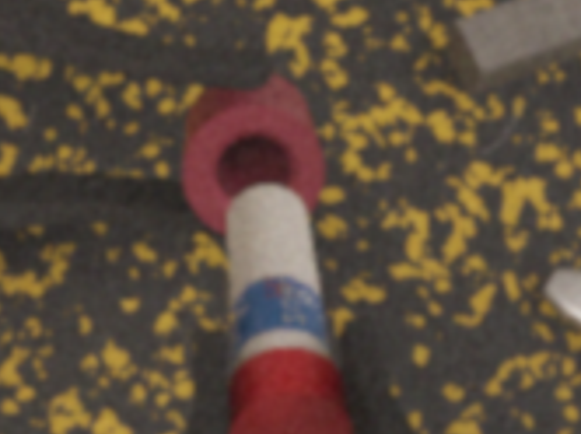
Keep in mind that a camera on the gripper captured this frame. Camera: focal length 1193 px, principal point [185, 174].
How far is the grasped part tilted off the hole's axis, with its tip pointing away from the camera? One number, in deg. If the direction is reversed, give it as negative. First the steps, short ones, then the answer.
Tip at [266, 215]
30 mm back along its center line: [283, 370]
If it were straight, that would be at [280, 316]
The difference has a component of 56.7 px away from the camera
At about 8.61 px/mm, that's 56.7 / 8.61 = 6.6 mm
Its rear end leans asin(6.6 / 30) = 13° that way, so its tip points toward the camera
=> -13

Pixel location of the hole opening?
[253, 173]

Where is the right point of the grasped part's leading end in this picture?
[301, 211]

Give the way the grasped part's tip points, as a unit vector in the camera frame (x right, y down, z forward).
[0.00, -0.52, 0.86]

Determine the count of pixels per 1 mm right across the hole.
6.9

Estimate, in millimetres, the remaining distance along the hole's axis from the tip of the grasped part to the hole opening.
20.9 mm

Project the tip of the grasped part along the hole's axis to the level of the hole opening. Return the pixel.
[259, 165]

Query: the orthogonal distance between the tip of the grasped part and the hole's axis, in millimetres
1.5 mm
